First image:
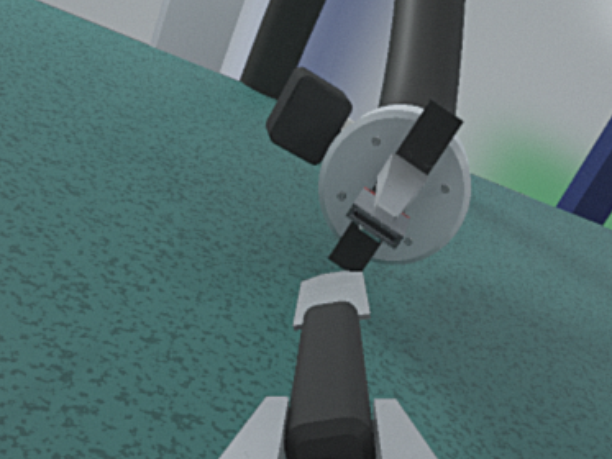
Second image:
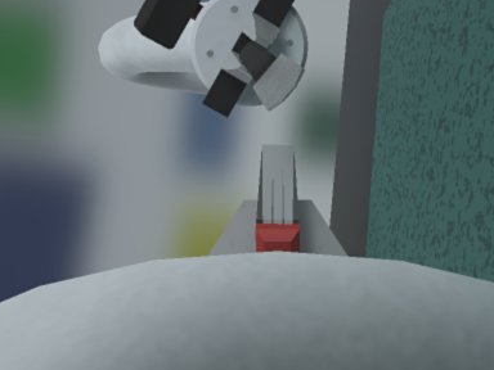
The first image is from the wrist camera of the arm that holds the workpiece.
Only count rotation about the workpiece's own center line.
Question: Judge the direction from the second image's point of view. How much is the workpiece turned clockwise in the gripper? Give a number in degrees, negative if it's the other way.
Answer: 11
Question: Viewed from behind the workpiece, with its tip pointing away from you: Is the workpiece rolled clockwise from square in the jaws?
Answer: no
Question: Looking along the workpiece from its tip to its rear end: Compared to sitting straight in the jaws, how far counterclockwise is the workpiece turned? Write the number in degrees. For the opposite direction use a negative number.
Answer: -11
